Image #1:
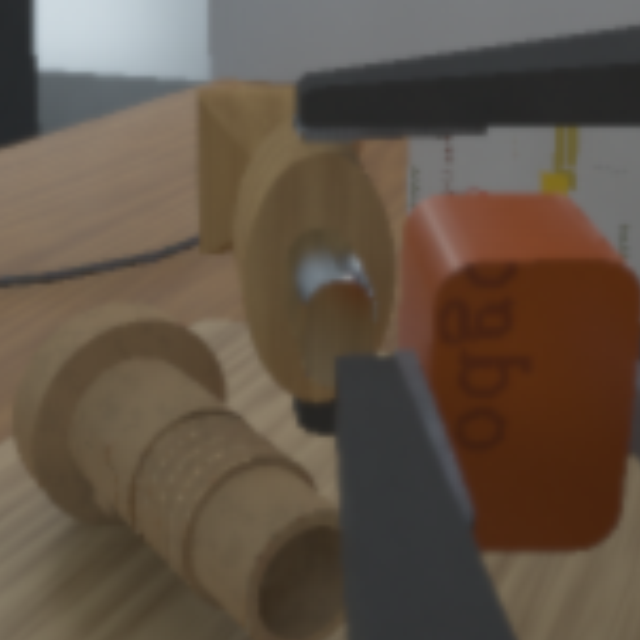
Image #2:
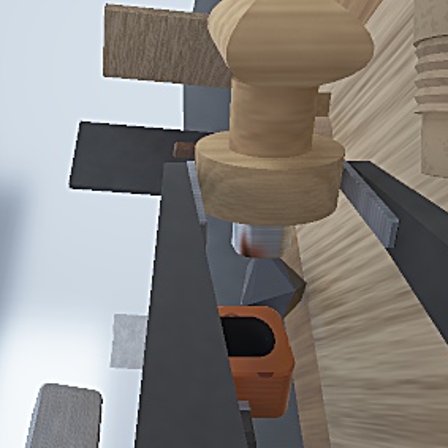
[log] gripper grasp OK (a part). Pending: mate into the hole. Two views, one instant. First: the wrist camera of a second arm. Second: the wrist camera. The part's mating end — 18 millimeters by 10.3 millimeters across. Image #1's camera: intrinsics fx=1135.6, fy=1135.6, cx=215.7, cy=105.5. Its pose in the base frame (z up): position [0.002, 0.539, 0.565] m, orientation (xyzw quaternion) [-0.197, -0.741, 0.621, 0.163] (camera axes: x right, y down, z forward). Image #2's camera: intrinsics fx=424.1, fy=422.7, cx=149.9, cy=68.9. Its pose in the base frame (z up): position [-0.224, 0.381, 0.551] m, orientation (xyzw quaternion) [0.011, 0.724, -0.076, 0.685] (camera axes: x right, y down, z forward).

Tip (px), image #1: (338, 334)
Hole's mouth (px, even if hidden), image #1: (482, 350)
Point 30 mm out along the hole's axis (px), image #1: (434, 249)
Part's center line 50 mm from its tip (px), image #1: (291, 203)
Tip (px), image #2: (260, 246)
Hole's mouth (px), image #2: (240, 335)
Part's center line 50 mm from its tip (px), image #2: (273, 98)
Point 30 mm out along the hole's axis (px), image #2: (247, 259)
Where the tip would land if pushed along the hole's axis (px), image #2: (255, 291)
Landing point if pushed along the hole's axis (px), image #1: (357, 410)

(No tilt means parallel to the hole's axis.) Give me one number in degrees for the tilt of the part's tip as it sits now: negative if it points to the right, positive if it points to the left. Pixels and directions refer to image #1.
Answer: -3°

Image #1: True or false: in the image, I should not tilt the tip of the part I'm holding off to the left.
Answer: False

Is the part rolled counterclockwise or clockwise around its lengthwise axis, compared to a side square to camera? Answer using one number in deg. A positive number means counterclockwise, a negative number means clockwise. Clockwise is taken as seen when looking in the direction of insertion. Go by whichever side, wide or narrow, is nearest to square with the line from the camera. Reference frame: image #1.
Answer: 19

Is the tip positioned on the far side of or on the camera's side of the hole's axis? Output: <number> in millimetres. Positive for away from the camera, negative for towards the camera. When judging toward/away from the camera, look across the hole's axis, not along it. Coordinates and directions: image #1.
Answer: 2.6

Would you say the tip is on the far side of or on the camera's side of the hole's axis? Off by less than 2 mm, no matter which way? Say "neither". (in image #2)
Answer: Far side

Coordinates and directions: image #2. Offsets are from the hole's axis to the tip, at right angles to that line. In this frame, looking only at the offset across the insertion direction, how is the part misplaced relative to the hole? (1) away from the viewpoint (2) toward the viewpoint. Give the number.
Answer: 1
